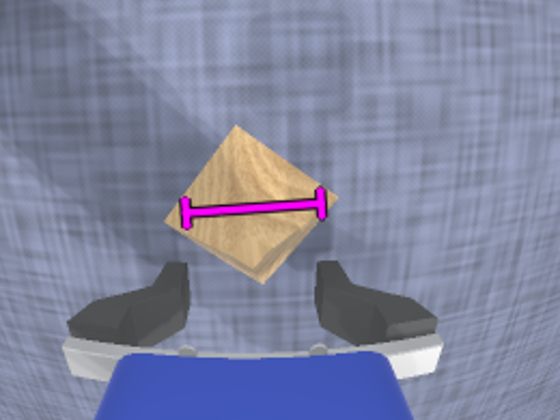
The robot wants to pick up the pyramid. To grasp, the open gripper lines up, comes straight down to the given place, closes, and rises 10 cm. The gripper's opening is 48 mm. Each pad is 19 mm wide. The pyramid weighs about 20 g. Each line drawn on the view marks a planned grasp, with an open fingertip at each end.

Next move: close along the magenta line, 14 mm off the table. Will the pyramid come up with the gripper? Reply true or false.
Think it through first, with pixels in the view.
Open fingertips: (186, 213) and (321, 203)
Way in: a finger hits the pyramid at (189, 234).
Answer: false
